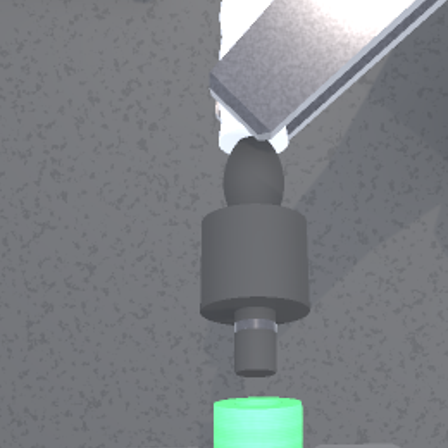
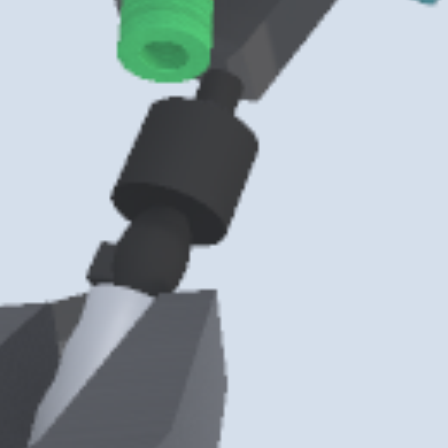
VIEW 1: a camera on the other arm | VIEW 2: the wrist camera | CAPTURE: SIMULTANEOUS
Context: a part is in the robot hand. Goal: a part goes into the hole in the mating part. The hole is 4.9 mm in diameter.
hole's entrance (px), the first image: [257, 402]
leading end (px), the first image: [255, 373]
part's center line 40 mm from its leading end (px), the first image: [252, 40]
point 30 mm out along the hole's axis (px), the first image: [254, 129]
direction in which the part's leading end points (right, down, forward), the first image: [0.02, 0.89, -0.45]
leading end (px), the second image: [224, 81]
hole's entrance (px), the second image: [164, 56]
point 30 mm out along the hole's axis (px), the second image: [144, 318]
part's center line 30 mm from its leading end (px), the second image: [115, 344]
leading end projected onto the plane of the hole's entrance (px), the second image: [225, 52]
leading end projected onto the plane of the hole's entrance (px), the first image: [256, 411]

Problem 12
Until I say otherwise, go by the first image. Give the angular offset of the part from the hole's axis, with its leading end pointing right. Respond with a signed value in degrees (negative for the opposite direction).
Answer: 0

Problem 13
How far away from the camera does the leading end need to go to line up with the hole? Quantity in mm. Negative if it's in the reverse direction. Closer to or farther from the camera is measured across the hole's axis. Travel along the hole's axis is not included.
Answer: 6

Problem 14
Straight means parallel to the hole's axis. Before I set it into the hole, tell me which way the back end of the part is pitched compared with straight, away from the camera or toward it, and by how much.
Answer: Away from the camera by 17°

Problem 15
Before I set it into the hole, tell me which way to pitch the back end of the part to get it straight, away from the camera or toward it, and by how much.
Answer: Toward the camera by 17°

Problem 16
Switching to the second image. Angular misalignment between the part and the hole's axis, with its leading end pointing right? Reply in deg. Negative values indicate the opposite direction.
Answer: 17
